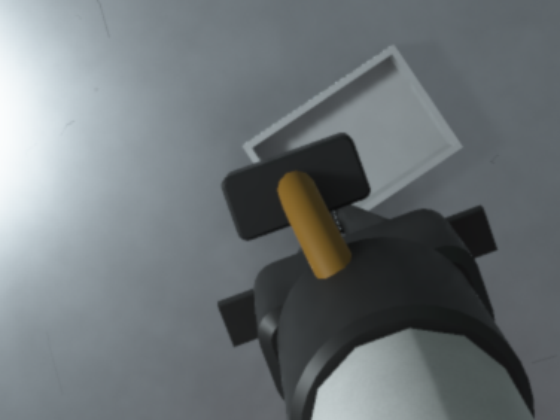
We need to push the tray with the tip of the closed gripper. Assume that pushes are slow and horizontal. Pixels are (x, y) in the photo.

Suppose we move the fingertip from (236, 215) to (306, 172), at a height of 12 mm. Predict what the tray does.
It slides along with almost no turn.
